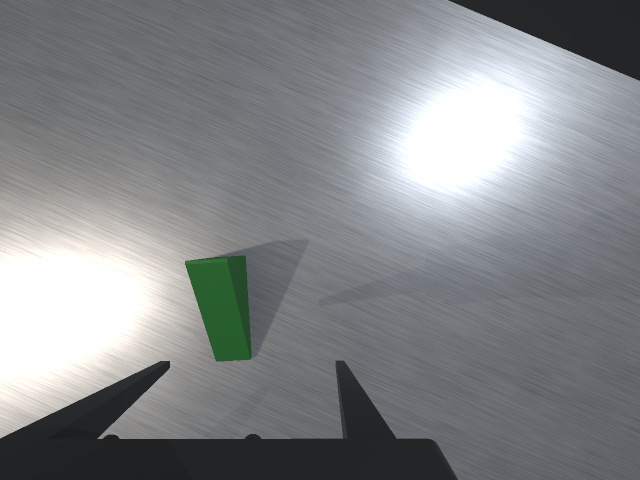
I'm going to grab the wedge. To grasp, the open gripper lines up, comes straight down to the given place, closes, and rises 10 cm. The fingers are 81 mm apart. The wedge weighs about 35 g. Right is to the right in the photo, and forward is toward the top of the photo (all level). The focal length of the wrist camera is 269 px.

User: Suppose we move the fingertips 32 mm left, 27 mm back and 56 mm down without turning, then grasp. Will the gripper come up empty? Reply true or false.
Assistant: true
